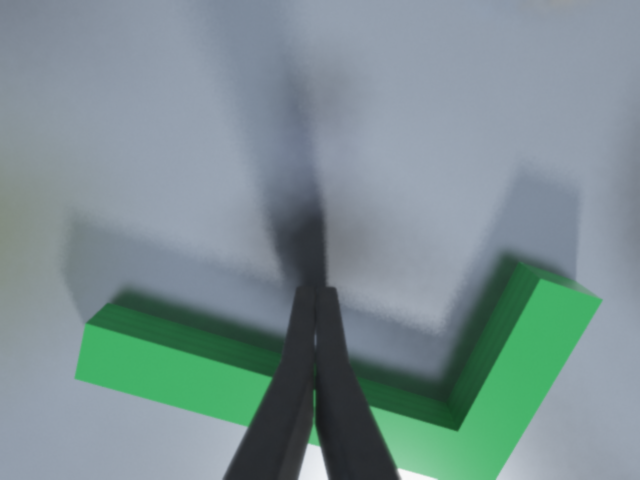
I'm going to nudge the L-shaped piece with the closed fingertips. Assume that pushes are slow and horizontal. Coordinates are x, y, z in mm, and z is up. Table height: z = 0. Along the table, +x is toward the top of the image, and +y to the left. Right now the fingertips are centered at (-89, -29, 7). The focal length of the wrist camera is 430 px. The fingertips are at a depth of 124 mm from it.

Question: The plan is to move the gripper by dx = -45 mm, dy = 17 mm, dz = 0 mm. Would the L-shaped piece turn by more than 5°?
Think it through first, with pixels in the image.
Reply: The push goes from (315, 318) to (262, 443).
In the image, it goes mostly down.
The center of mass is at (361, 388).
The push's line passes left of the center of mass.
Pushing down, left of the center of mass, turns it counterclockwise.
Answer: Yes.

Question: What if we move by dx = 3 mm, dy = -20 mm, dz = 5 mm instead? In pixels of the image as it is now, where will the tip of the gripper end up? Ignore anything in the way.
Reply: (387, 317)
